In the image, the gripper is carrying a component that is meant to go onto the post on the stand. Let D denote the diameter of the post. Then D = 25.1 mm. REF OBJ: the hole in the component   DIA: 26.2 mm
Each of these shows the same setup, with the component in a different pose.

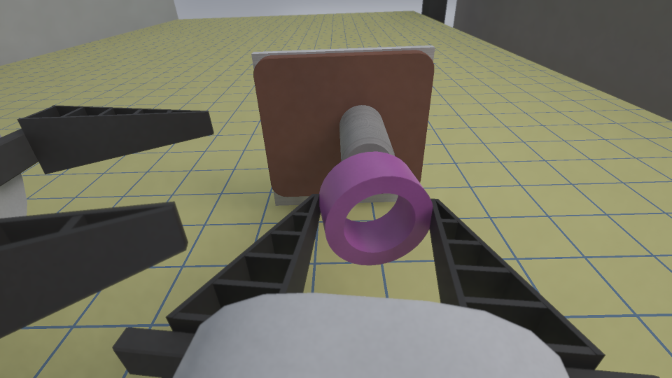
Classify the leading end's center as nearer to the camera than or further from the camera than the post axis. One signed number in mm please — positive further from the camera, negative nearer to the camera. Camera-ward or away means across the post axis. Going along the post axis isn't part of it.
1.2
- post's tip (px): (368, 164)

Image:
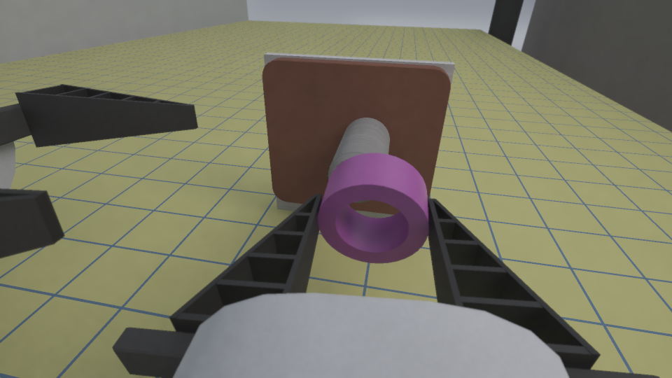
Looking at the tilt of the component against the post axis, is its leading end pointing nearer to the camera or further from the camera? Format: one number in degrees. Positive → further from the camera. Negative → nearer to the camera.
-8.4
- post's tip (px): (355, 180)

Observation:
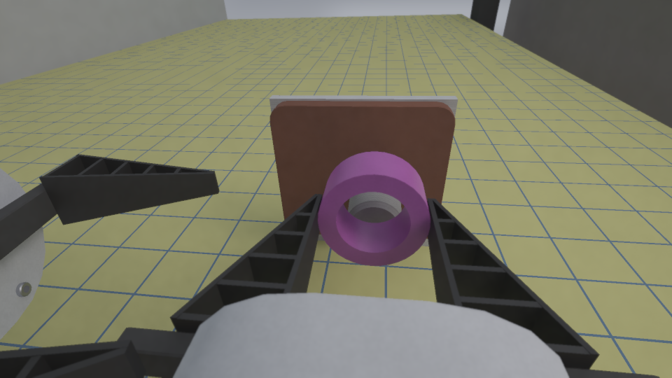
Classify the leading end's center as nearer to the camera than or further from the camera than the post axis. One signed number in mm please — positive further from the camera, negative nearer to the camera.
-19.2
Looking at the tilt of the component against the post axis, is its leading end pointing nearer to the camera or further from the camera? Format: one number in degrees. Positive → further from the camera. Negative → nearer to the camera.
3.1
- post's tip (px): (374, 226)

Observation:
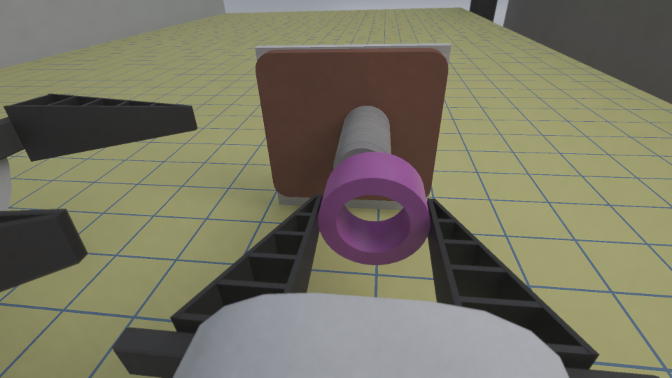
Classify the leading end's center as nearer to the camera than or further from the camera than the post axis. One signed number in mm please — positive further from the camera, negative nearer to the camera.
4.8
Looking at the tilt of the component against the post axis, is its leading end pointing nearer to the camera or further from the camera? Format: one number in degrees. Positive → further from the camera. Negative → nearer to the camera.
0.0
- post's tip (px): (362, 170)

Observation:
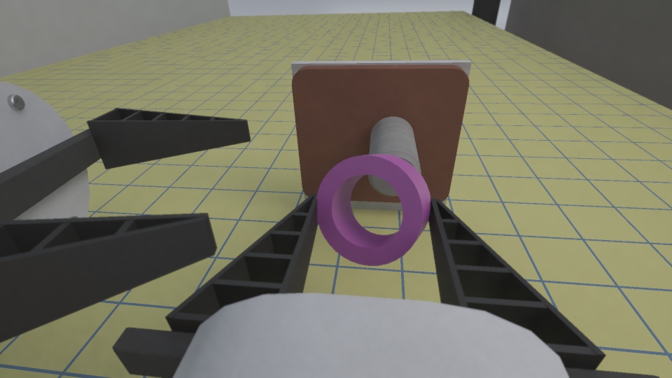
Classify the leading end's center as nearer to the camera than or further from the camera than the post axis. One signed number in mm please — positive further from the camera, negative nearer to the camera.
-3.5
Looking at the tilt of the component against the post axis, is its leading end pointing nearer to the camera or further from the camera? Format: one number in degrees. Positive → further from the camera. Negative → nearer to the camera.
26.1
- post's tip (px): (394, 176)

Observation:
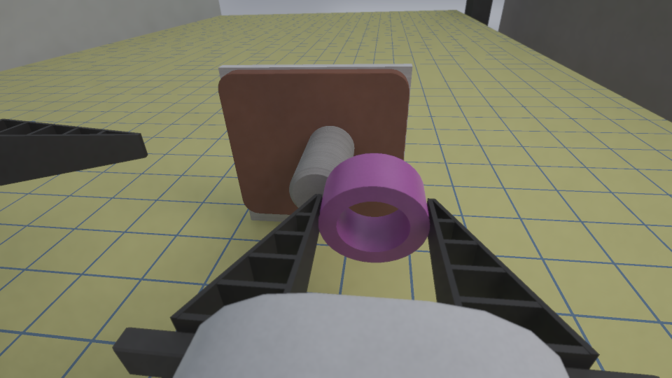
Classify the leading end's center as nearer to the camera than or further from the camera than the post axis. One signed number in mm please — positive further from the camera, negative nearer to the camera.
-7.4
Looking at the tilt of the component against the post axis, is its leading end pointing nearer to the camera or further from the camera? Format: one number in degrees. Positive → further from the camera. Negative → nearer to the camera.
-7.2
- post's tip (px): (317, 195)

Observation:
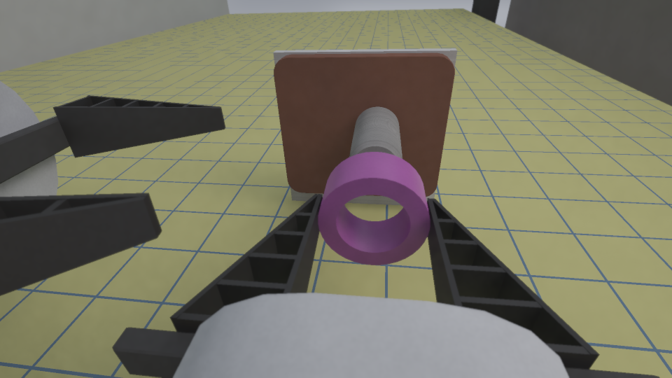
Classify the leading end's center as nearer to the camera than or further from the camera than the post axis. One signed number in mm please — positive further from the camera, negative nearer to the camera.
0.5
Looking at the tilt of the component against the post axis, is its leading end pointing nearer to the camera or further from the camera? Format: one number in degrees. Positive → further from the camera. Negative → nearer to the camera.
0.0
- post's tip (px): (375, 166)
